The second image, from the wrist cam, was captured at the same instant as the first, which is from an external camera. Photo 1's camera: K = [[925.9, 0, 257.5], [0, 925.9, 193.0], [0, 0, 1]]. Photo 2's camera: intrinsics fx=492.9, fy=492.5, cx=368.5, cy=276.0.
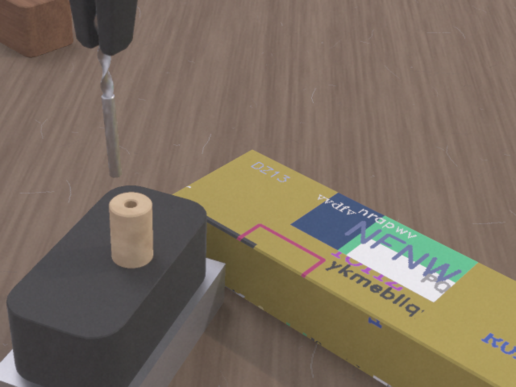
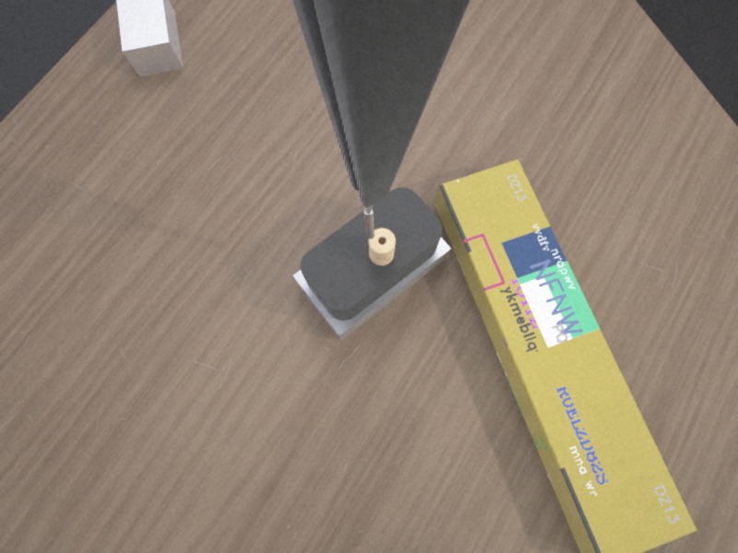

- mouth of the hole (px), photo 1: (130, 203)
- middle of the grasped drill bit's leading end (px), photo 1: (115, 175)
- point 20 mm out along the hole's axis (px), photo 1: (128, 137)
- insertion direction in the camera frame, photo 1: [-0.05, 0.82, 0.56]
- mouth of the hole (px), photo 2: (382, 240)
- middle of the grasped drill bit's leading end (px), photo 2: (370, 235)
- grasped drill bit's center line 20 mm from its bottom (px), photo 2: (368, 213)
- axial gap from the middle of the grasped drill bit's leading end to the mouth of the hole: 11 mm
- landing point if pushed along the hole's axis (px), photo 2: (371, 245)
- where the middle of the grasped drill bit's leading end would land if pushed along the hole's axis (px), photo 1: (117, 212)
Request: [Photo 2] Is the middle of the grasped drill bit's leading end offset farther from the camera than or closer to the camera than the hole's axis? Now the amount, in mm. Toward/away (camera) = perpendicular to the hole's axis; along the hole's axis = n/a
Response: closer, 2 mm
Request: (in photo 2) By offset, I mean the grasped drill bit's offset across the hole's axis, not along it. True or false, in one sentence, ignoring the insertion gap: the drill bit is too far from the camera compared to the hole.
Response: False, it is not too far from the camera.
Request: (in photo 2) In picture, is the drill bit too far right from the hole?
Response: No
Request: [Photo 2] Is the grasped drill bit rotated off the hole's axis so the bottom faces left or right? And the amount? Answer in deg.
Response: right, 2 degrees
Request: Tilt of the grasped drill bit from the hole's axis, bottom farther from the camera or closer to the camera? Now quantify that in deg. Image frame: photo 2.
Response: closer, 2 degrees
